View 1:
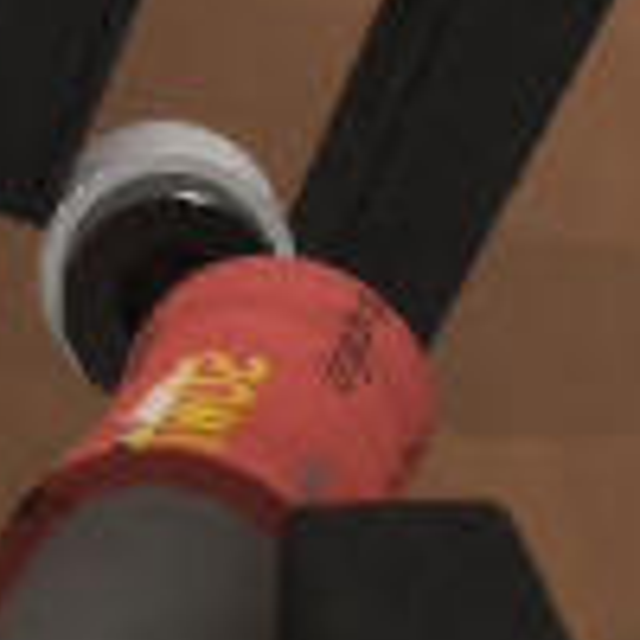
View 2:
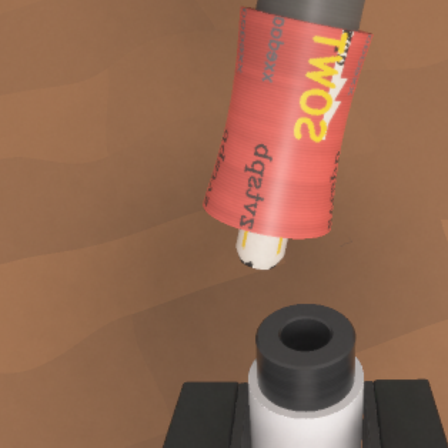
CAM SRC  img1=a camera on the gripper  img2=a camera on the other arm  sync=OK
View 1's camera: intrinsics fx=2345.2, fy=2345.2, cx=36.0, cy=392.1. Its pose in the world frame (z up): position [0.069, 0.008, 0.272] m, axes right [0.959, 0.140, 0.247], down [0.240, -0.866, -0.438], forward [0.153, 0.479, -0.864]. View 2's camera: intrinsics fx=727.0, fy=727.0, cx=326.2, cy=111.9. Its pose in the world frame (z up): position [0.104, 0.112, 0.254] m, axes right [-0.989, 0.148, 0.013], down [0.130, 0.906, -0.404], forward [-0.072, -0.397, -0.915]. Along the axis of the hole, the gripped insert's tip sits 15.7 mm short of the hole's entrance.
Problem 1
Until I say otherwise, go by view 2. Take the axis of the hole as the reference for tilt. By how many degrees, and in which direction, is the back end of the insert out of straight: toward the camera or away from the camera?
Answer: 12°, away from the camera
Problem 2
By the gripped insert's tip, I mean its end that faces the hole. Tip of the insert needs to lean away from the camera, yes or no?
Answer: Yes
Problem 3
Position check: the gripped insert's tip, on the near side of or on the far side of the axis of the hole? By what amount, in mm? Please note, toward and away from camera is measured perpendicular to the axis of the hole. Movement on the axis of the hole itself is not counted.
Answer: 2 mm to the near side
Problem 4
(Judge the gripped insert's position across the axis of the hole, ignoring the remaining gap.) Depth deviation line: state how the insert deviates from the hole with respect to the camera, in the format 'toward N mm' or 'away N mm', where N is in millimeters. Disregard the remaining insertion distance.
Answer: toward 2 mm
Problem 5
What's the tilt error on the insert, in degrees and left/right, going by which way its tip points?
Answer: 13° left
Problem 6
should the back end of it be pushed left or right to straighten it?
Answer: left
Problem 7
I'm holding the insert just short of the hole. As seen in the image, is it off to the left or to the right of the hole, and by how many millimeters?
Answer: To the left, 7 mm
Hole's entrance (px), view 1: (173, 305)
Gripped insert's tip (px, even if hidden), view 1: (300, 358)
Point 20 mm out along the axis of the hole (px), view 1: (187, 375)
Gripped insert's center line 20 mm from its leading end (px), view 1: (237, 482)
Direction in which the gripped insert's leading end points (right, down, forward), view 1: [0.29, -0.38, 0.88]
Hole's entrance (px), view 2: (305, 333)
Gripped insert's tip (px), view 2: (257, 262)
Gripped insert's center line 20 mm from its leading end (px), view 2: (283, 136)
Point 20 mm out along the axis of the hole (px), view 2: (304, 227)
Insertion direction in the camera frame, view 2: [0.00, 0.93, 0.37]
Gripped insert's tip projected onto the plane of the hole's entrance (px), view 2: (260, 345)
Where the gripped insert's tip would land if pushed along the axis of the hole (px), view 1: (280, 305)
